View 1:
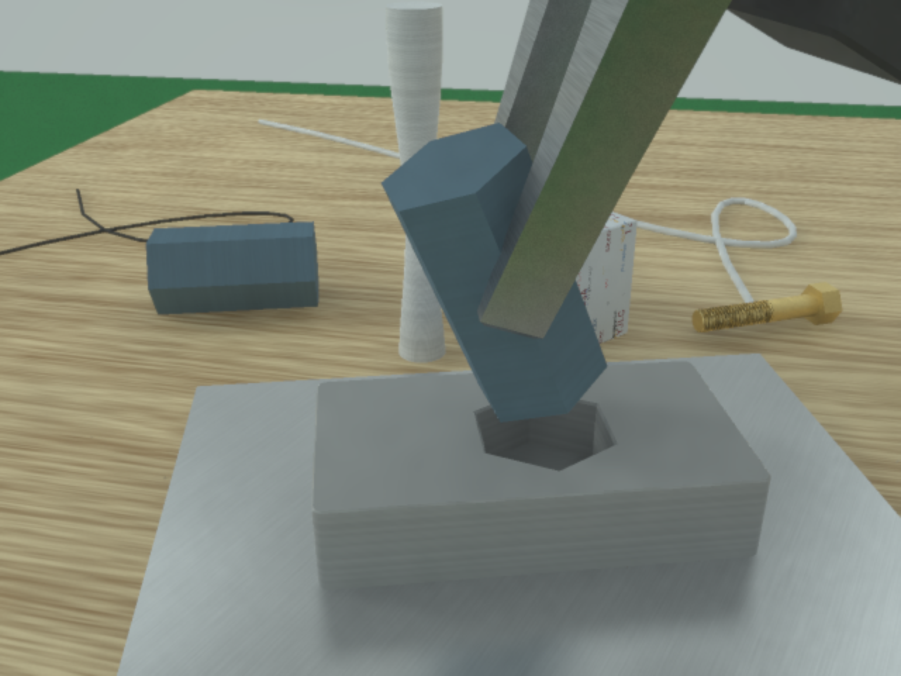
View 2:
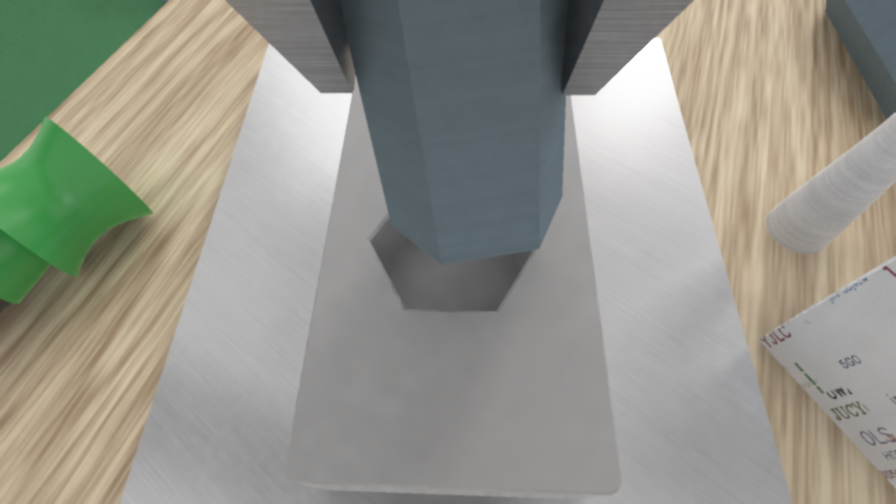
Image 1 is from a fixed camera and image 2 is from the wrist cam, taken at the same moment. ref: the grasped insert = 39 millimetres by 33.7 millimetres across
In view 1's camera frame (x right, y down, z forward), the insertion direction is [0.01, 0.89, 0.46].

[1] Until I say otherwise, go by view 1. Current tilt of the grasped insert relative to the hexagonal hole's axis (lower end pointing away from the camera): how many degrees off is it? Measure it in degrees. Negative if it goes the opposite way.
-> 12

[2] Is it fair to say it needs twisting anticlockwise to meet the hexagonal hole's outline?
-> No

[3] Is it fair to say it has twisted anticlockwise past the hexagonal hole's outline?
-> Yes

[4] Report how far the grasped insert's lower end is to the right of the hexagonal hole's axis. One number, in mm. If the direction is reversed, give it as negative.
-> -1.2

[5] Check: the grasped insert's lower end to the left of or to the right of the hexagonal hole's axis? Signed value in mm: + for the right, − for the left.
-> -1.2

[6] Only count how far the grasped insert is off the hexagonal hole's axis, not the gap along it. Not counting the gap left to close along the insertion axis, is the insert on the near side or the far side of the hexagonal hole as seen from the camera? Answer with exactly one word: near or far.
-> far

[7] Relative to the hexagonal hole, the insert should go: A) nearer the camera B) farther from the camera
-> A

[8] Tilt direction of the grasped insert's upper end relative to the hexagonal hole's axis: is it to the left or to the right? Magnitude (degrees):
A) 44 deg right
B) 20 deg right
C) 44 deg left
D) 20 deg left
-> D

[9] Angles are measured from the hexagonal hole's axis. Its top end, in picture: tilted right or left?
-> left
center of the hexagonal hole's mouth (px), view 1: (543, 427)
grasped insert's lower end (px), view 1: (541, 376)
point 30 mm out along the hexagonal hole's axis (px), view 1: (547, 334)
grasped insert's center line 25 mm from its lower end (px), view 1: (513, 309)
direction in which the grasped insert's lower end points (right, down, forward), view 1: [0.36, 0.75, 0.56]
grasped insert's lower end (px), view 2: (476, 210)
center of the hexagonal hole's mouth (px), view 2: (452, 241)
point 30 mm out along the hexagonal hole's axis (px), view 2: (452, 163)
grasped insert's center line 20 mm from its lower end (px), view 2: (468, 126)
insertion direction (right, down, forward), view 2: [0.02, 0.49, 0.87]
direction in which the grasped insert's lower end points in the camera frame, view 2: [0.12, 0.78, 0.62]
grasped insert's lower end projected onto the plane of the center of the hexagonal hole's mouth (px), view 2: (474, 241)
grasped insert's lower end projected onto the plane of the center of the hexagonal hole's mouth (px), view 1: (539, 417)

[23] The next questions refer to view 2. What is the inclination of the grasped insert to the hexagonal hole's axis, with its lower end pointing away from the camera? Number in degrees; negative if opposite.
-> -22
